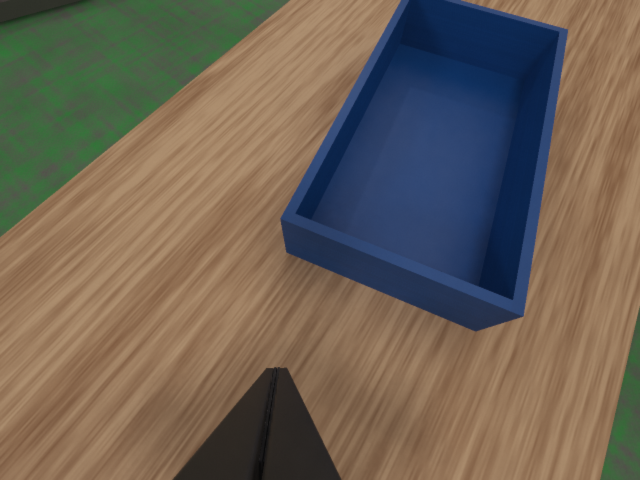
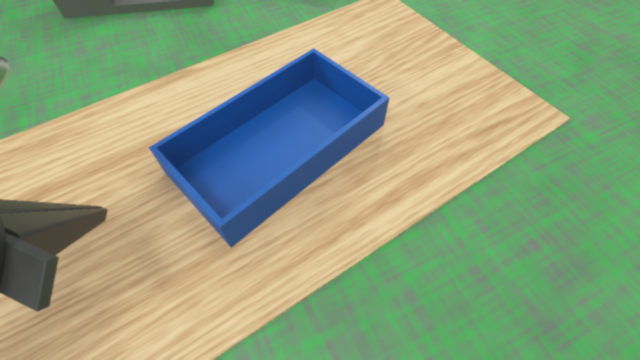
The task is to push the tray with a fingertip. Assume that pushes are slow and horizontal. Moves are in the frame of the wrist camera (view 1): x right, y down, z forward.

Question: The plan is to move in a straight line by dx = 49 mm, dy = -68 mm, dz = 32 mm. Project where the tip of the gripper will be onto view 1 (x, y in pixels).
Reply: (405, 177)

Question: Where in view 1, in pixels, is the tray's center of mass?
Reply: (433, 140)

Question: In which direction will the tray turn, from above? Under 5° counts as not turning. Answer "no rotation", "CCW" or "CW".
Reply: no rotation
